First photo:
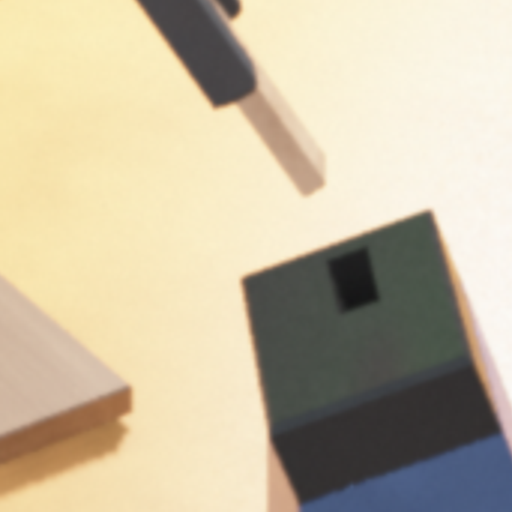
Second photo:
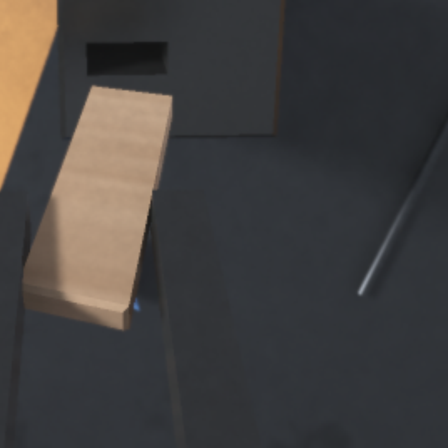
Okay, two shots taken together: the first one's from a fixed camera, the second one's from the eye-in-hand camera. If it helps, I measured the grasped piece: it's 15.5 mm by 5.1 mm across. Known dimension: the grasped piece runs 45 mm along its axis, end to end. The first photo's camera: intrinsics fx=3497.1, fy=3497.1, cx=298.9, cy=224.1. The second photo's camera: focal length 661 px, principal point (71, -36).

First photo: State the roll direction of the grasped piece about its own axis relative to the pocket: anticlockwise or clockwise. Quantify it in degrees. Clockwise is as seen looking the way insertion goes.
0 degrees
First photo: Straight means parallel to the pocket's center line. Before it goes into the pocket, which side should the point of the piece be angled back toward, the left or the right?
It should be angled back toward the left.
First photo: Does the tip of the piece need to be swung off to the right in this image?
No.
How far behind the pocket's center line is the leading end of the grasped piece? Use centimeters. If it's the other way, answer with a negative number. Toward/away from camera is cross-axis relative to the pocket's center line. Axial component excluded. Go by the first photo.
0.03
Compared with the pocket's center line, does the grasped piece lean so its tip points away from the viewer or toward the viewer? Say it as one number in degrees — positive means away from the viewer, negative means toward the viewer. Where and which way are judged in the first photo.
-16
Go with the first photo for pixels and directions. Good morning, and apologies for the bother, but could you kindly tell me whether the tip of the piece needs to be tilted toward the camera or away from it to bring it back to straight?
Away
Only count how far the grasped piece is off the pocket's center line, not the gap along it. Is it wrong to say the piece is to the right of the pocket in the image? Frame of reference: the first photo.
No
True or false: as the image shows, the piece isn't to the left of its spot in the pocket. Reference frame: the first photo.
True
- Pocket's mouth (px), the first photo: (352, 280)
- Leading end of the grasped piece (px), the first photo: (316, 179)
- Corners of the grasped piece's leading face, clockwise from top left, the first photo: (308, 173), (325, 161), (325, 186), (307, 197)
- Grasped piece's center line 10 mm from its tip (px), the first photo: (284, 135)
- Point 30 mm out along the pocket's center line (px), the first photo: (297, 148)
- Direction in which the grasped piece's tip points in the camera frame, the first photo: [0.56, 0.78, 0.26]
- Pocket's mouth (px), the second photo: (127, 58)
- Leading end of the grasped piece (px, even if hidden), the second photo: (132, 99)
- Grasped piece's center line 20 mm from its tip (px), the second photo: (110, 175)
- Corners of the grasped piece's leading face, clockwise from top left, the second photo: (96, 87), (169, 96), (168, 111), (97, 101)
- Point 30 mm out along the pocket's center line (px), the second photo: (137, 122)
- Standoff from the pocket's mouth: 2.23 cm
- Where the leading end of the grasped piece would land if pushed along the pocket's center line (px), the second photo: (125, 54)
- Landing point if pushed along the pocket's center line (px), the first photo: (357, 277)
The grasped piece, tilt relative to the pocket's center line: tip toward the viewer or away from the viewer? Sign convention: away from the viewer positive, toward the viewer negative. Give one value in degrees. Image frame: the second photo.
-12
